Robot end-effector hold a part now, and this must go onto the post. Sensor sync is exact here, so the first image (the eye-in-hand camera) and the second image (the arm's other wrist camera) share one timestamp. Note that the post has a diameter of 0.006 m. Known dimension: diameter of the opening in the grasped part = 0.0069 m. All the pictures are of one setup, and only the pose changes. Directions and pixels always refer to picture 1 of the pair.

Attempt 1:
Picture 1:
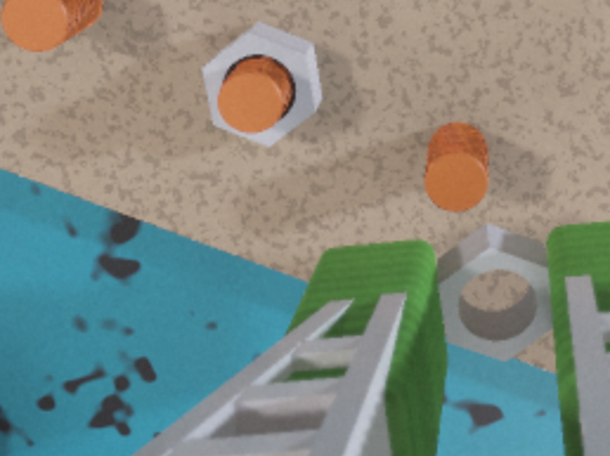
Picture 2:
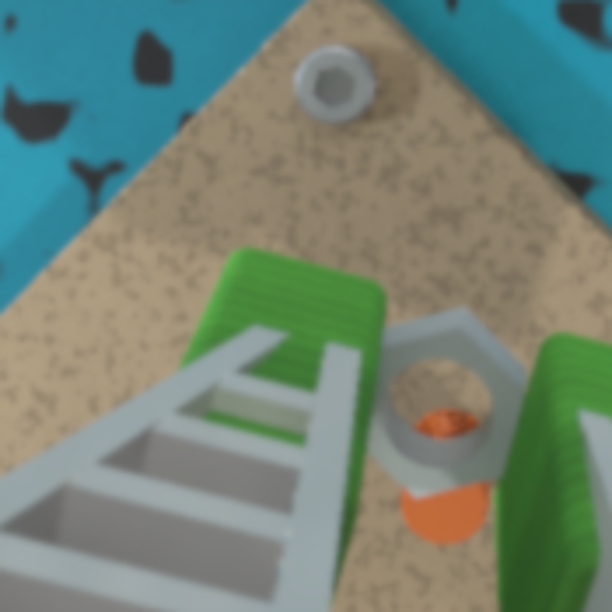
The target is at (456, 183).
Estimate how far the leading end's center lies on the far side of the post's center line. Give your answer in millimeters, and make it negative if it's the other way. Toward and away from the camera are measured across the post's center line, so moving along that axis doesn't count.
8

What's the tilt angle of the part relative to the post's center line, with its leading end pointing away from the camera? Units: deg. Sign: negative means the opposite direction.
-3
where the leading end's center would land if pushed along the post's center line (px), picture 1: (493, 267)
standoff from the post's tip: 2 mm

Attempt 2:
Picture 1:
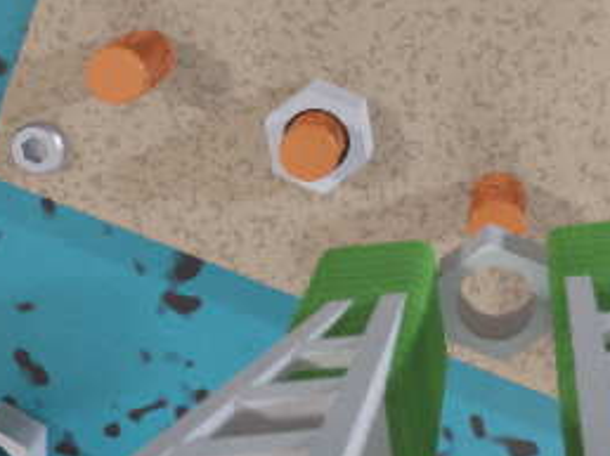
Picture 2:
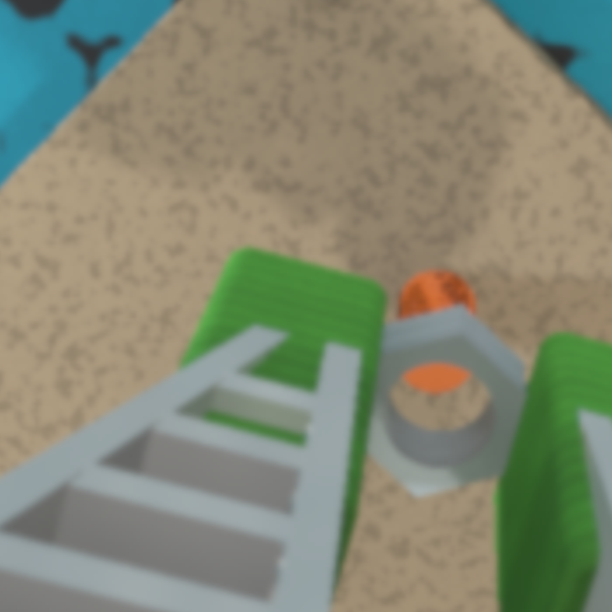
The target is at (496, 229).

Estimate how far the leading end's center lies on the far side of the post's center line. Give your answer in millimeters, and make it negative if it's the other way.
2

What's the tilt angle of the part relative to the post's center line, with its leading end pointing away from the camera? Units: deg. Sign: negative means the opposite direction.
0
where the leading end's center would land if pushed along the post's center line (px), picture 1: (498, 246)
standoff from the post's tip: 8 mm

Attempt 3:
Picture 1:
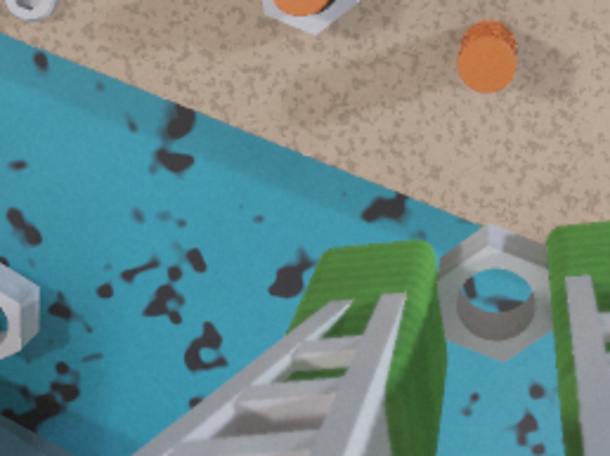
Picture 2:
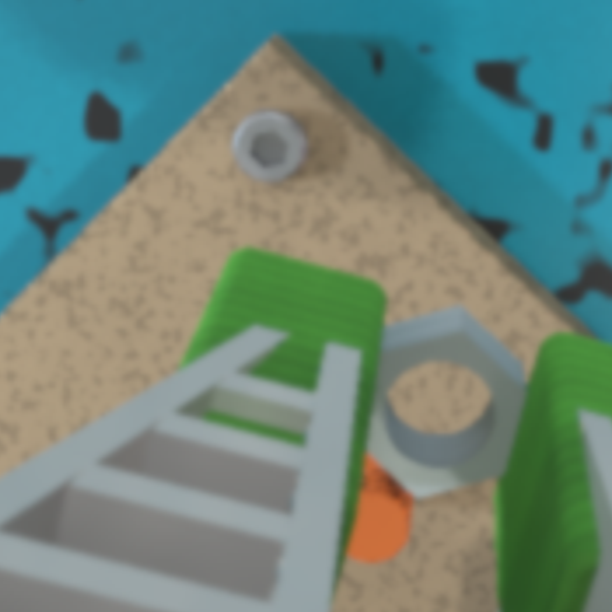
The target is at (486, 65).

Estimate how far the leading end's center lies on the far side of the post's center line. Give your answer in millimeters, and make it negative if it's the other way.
17

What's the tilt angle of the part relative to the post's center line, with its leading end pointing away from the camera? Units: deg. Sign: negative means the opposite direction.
-3
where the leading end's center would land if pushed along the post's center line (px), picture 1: (498, 232)
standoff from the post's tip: 11 mm

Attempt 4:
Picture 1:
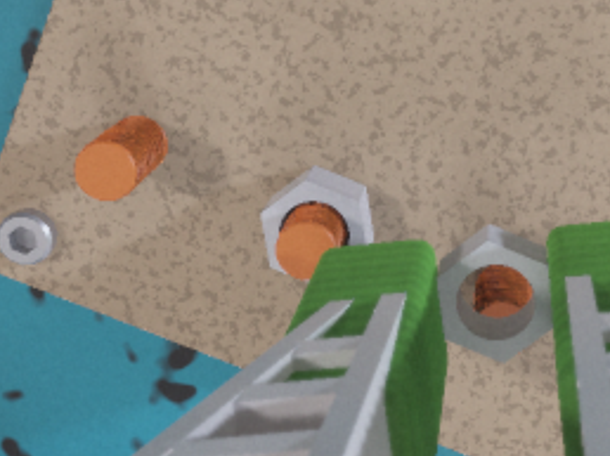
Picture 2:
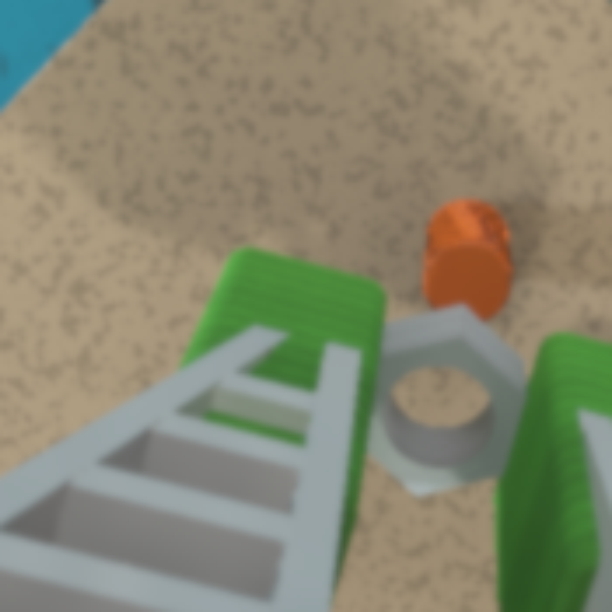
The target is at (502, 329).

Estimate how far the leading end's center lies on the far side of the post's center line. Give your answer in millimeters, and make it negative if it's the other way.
-6

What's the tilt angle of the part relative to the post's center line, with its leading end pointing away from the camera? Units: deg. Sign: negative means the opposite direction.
3
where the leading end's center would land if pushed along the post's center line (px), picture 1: (497, 271)
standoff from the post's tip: 2 mm
